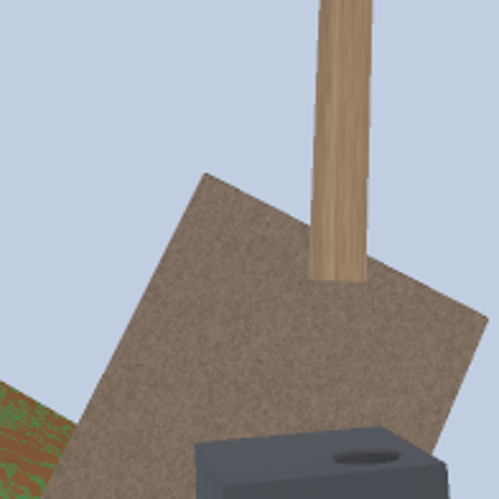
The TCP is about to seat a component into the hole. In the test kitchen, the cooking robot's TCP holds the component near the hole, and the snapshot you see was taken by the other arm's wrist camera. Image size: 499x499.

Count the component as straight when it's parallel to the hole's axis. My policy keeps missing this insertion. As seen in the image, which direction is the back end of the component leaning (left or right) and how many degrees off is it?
Right, 6 degrees

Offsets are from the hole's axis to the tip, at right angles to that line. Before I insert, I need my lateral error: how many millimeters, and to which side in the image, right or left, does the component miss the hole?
2.6 mm, left

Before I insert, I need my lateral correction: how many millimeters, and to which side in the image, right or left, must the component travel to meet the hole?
2.6 mm, right

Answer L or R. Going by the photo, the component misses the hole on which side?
L
